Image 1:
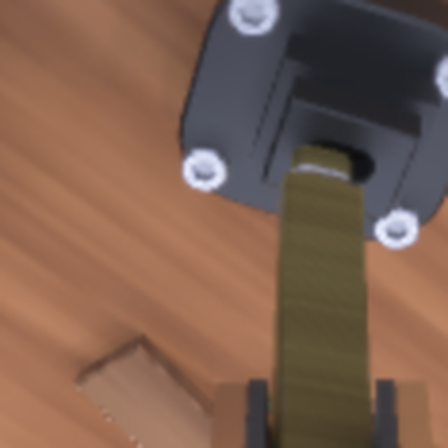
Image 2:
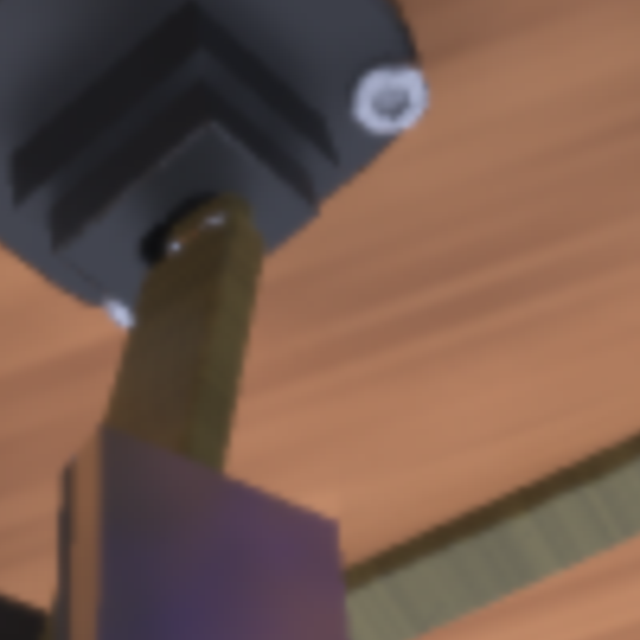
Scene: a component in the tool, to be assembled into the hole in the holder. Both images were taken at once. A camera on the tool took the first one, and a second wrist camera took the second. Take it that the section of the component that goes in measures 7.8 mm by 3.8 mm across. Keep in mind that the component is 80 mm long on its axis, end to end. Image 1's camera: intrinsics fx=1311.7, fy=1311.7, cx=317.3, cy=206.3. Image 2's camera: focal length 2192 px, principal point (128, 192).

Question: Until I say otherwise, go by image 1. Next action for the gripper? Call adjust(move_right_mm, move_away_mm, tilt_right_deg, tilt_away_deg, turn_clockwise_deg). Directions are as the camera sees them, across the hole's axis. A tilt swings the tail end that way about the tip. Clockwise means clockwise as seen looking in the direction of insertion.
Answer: adjust(2.5, 0.6, -6, -14, -1)
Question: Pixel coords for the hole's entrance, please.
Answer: (339, 162)
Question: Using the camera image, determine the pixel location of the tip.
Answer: (320, 158)
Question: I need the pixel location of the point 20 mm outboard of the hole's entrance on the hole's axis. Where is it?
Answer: (328, 247)
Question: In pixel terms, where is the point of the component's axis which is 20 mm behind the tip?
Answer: (321, 275)
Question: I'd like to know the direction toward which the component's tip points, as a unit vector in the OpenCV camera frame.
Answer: [0.00, -0.72, 0.69]
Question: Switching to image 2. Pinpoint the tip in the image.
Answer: (213, 224)
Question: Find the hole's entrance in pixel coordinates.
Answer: (187, 235)
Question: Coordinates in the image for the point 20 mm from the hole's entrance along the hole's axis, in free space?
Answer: (219, 390)
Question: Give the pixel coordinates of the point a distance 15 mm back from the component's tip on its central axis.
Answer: (188, 328)
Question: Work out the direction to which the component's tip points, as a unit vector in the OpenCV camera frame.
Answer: [0.16, -0.51, 0.85]
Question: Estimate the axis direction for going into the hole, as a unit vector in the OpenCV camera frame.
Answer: [-0.10, -0.56, 0.82]
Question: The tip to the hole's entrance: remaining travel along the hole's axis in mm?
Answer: 0.8 mm
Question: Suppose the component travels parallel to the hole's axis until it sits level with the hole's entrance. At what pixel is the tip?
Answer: (211, 218)
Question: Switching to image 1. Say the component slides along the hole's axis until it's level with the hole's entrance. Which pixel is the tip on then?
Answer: (321, 155)
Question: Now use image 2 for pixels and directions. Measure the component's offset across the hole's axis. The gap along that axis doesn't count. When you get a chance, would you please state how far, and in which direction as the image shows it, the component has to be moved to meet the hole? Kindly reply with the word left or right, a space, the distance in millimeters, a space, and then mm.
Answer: left 2.2 mm
